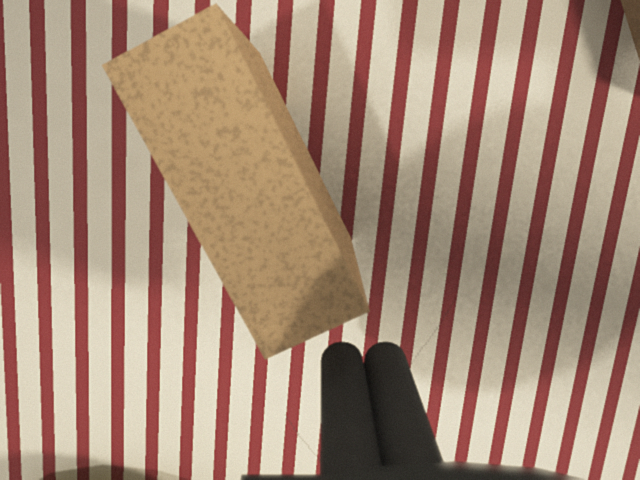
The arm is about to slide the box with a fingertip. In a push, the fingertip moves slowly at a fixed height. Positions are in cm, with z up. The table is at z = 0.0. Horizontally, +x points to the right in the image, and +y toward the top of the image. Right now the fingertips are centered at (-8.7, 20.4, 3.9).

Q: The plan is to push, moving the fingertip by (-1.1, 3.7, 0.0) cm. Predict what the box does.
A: It slides, and turns counterclockwise by about 5° (seen from above).

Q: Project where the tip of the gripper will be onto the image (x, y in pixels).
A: (316, 232)

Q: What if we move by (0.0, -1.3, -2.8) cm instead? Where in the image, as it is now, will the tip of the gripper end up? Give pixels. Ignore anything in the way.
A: (354, 375)

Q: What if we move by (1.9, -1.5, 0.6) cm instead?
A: (442, 448)
